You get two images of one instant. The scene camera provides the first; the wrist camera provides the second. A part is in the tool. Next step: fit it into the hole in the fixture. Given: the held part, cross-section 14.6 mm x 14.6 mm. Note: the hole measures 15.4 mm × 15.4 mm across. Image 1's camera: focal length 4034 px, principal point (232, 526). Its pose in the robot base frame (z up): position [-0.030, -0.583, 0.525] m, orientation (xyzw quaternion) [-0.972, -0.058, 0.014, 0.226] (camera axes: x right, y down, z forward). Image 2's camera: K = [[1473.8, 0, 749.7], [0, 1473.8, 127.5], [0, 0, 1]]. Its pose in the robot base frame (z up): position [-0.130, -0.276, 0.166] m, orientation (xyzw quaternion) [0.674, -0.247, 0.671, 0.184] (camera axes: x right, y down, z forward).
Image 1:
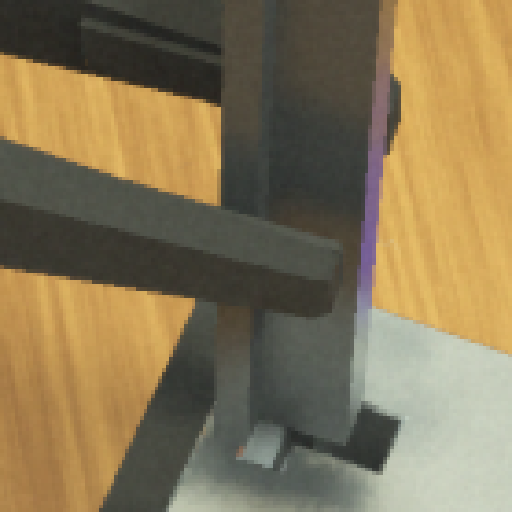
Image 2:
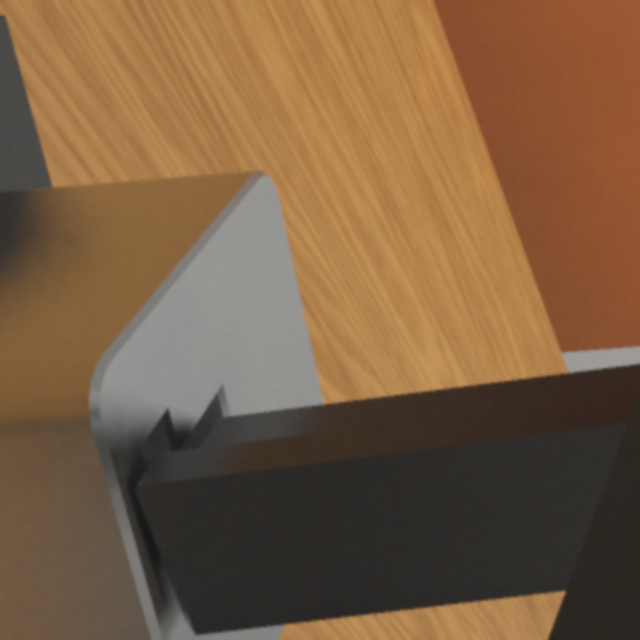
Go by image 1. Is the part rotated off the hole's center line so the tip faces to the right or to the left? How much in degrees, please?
1° left

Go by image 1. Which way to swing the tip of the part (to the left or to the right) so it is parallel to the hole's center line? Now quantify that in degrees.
1° right

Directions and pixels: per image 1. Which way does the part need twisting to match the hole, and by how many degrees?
Clockwise, 3°

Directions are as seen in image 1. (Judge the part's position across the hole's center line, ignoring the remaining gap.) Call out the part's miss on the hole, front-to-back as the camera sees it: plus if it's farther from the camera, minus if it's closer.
+1 mm

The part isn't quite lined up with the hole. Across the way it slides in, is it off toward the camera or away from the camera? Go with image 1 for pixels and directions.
away

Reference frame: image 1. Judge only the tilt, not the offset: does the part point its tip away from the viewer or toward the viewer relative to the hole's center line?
toward

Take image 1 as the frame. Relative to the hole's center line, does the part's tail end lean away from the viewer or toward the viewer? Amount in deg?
3° away
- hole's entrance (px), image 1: (327, 422)
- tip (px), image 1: (294, 408)
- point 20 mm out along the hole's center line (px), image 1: (331, 338)
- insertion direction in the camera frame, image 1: [0.00, 0.44, 0.90]
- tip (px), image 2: (189, 503)
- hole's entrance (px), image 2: (200, 475)
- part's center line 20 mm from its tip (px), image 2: (429, 473)
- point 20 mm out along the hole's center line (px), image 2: (436, 457)
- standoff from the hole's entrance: 1 mm
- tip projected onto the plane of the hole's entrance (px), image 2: (182, 504)
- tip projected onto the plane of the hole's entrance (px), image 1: (294, 410)
